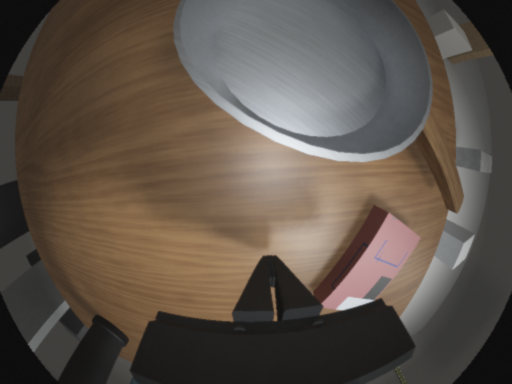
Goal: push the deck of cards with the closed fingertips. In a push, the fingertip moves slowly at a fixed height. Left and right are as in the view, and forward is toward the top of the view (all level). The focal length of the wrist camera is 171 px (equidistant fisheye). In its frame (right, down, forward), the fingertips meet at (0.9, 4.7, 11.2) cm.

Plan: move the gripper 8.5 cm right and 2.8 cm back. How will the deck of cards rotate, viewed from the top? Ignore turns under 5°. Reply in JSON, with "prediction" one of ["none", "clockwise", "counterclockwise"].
{"prediction": "counterclockwise"}

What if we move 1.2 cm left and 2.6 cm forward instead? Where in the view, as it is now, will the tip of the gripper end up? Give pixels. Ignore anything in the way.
(251, 227)

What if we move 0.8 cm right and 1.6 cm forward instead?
(281, 240)

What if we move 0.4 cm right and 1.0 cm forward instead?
(276, 248)

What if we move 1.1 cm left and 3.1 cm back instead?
(253, 290)

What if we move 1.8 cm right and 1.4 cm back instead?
(291, 273)

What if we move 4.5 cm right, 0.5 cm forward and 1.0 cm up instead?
(335, 257)
